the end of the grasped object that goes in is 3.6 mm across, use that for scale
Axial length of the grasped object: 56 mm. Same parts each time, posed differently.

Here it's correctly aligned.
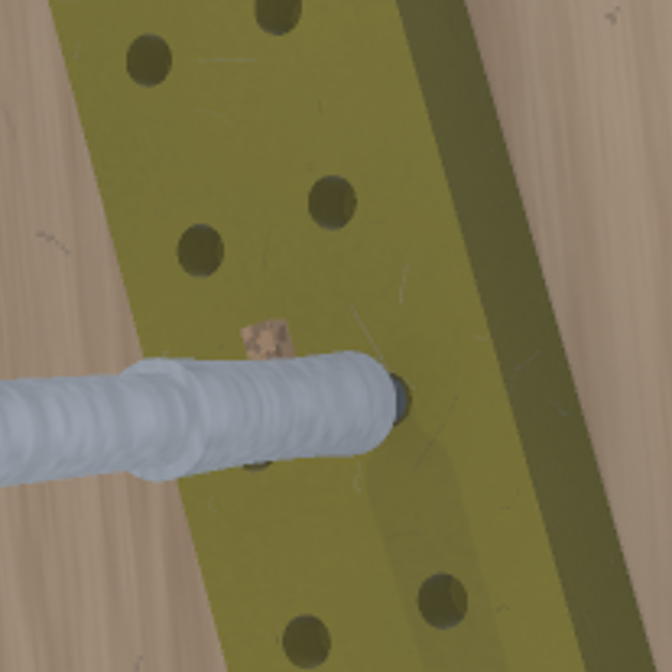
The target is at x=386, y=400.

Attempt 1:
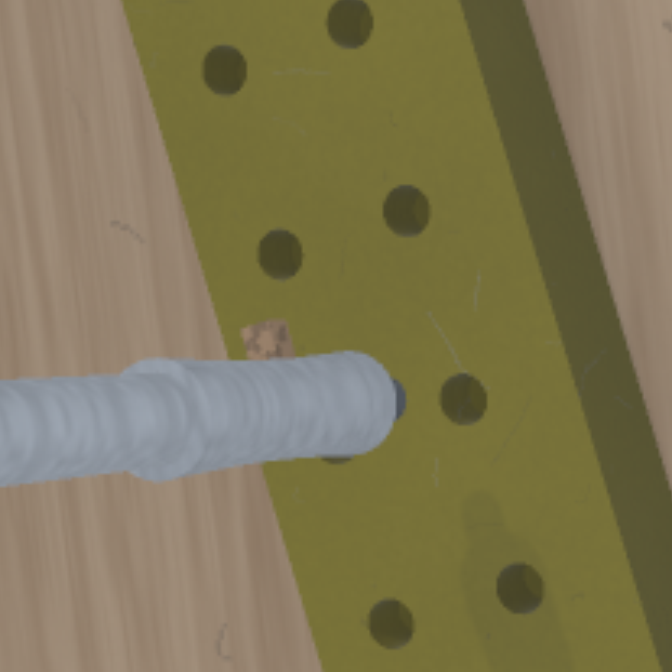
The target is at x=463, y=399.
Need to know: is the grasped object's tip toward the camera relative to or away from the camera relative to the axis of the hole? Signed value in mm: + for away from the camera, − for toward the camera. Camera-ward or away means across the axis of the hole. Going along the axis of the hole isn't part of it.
1.6
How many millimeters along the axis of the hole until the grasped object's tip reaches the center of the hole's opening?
8.7 mm

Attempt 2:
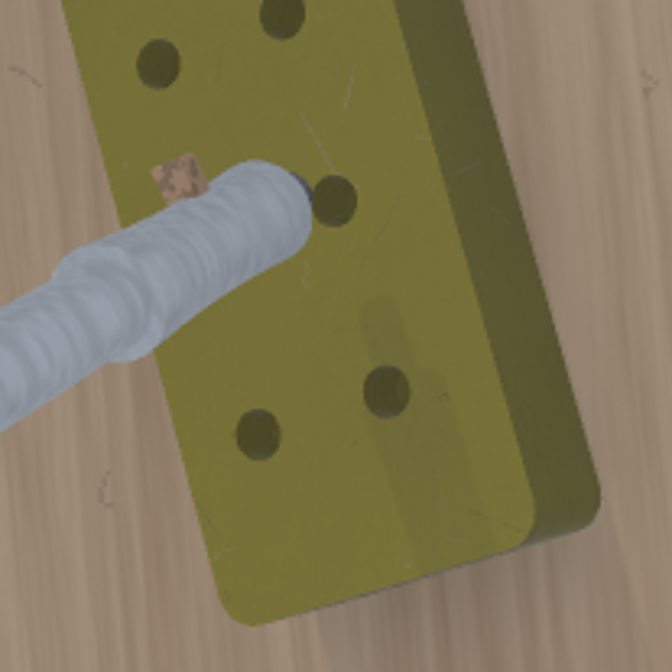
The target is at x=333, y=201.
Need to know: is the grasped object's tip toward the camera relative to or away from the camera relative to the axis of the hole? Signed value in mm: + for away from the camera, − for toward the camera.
-1.0
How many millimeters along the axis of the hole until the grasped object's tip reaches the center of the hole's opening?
7.4 mm

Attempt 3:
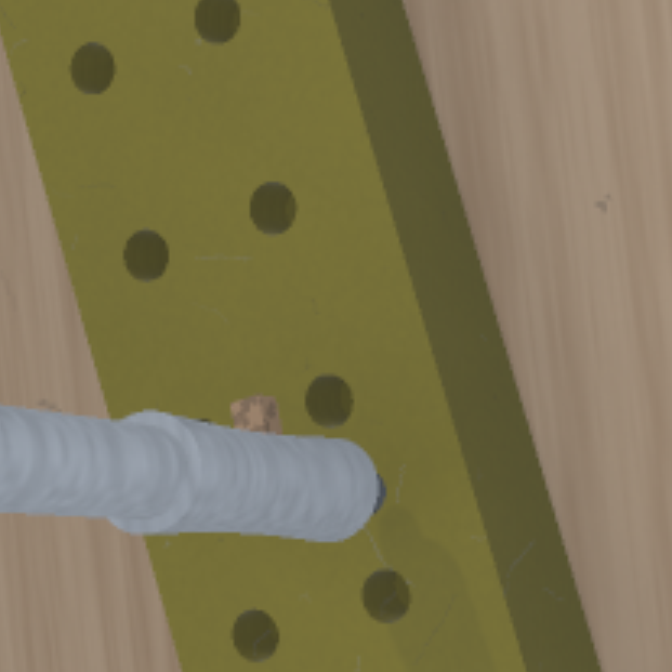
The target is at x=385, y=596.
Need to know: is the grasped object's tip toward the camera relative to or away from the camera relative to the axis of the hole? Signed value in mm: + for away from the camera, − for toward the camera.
-2.3
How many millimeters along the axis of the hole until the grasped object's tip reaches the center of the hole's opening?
2.9 mm

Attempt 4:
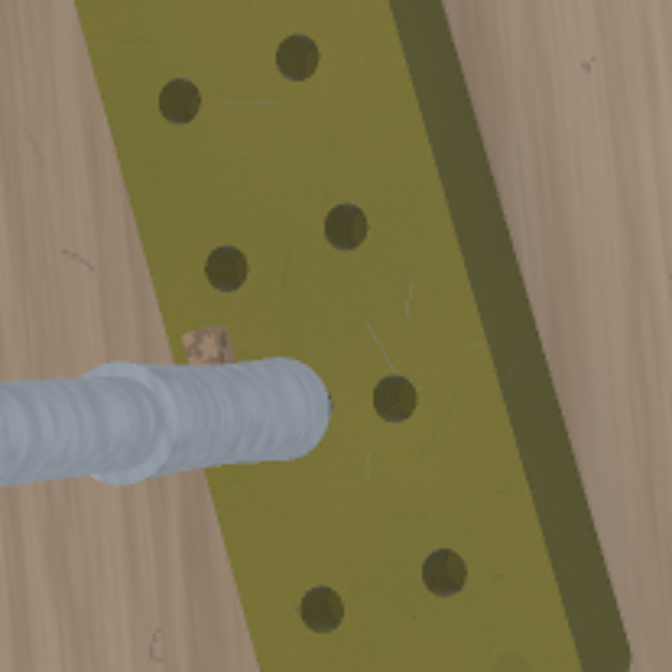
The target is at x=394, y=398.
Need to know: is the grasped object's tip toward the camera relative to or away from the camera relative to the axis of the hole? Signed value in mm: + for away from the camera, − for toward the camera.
-3.1
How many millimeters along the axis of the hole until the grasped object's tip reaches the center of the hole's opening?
20.1 mm
